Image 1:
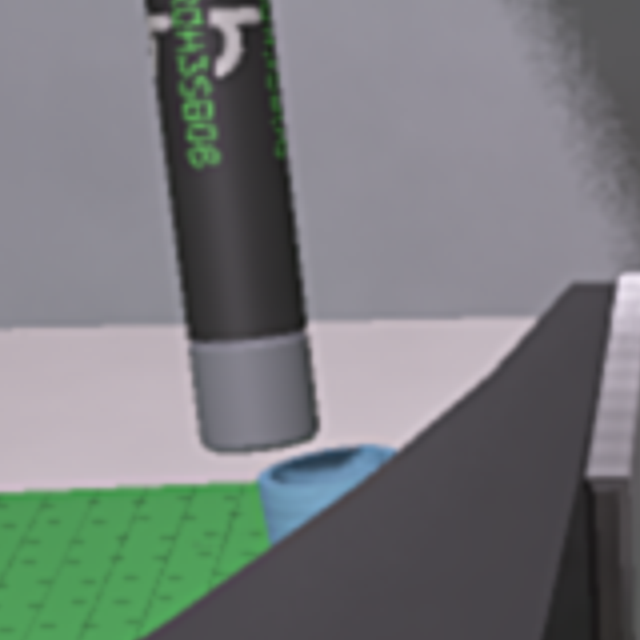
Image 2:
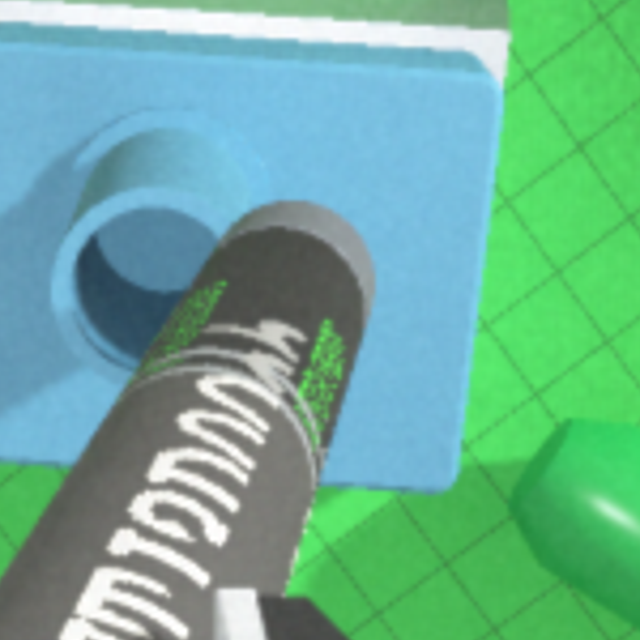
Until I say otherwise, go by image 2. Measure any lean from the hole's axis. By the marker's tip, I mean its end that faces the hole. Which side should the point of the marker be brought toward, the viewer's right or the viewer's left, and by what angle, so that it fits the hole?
The viewer's left, 6°

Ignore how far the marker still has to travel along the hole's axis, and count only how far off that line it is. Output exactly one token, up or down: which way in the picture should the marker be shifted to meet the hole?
down

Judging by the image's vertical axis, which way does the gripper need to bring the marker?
Down

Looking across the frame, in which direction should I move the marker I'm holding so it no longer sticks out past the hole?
To the left.
